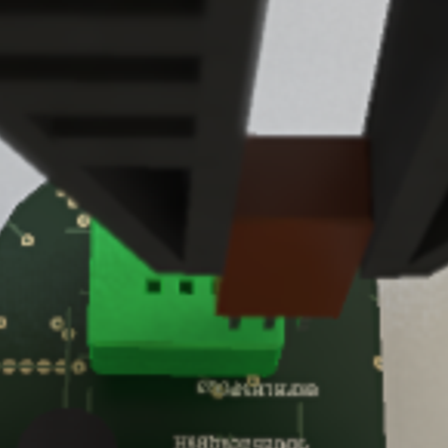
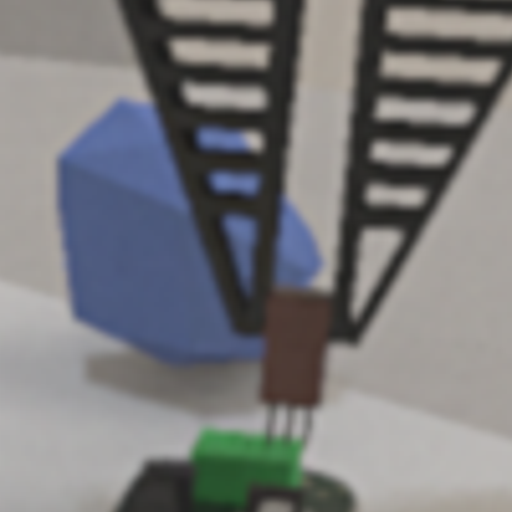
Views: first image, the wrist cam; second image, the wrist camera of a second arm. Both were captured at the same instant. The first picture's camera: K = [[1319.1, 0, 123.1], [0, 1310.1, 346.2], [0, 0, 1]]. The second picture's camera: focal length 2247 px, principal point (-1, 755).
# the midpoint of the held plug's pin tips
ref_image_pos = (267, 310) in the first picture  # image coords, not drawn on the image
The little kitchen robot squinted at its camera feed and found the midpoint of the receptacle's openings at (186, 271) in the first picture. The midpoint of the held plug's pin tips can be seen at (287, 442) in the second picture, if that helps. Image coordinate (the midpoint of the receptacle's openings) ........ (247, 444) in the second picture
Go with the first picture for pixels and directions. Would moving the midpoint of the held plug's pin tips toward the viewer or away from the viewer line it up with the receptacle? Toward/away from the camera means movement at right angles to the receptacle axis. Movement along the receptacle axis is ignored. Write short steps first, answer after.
The first picture: leading end at (267, 310), receptacle at (186, 271)
The second picture: leading end at (287, 442), receptacle at (247, 444)
Let g be the gap along the axis, d the offset away from the first picture's camera, and s the offset to the right in the first picture
s ≈ 6.6 mm
In the first picture it looks -2.4 mm out along the axis: 0.4 g + 0.91 d - 0.07 s = -2.4
In the second picture it looks 0.6 mm out along the axis: 0.95 g + 0.29 d - 0.08 s = 0.6
Solving: g = 2.1 mm, d = -3.1 mm
Answer: away

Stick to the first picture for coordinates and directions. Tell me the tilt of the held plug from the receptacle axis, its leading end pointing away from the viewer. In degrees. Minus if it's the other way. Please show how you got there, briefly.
Leading end at (267, 310)
20 mm back along its center line: (298, 187)
If it were straight, that would be at (297, 189)
The difference has a component of 1.8 px away from the viewer
At about 14.57 px/mm, that's 1.8 / 14.57 = 0.1 mm
Its top leans asin(0.1 / 20) = 0° that way
Answer: 0

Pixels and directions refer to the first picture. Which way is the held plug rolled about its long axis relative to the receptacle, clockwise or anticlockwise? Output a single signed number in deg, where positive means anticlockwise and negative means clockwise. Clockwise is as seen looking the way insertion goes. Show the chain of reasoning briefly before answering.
Across its leading end, its midline runs from (228, 309) to (306, 310)
Matched to the receptacle, that would run from (228, 309) to (306, 310)
So it's rolled about 0°
Answer: 0

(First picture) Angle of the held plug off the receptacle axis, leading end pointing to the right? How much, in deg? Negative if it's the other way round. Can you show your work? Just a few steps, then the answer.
Leading end at (267, 310)
20 mm back along its center line: (298, 187)
If it were straight, that would be at (297, 189)
The difference has a component of 0.7 px to the right
At about 16.51 px/mm, that's 0.7 / 16.51 = 0.0 mm
Its top leans asin(0.0 / 20) = 0° that way
Answer: 0
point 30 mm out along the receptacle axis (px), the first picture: (203, 60)
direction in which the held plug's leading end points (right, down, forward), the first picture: [0.01, 0.35, 0.94]
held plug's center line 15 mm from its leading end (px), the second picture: (298, 337)
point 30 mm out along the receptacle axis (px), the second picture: (265, 232)
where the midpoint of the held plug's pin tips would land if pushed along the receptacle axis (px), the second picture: (286, 456)
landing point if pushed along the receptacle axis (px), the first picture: (265, 319)
